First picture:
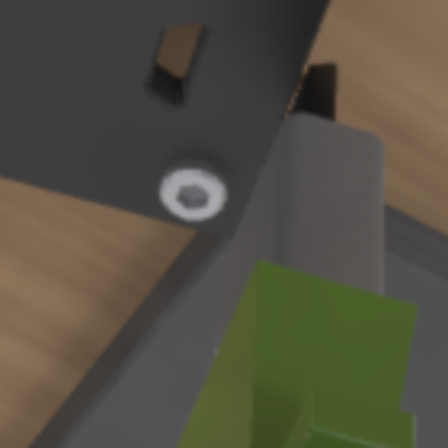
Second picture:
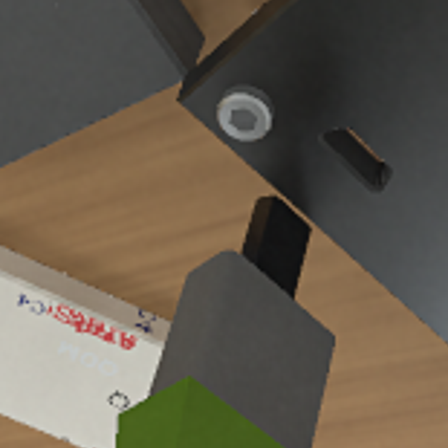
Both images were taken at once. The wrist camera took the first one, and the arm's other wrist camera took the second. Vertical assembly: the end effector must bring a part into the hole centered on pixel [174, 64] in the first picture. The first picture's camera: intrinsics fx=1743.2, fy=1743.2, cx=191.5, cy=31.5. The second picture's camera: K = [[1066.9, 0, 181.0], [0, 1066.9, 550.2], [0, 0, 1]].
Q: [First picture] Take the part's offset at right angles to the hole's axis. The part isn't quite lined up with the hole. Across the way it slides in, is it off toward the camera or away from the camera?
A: away
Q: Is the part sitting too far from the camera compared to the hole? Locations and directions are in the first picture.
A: Yes
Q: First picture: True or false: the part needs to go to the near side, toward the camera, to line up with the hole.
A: True
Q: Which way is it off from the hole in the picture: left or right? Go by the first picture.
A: Right
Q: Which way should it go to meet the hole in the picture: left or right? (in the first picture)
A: Left
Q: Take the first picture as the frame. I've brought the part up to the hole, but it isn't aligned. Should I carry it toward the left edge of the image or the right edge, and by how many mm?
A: The left edge, 12 mm
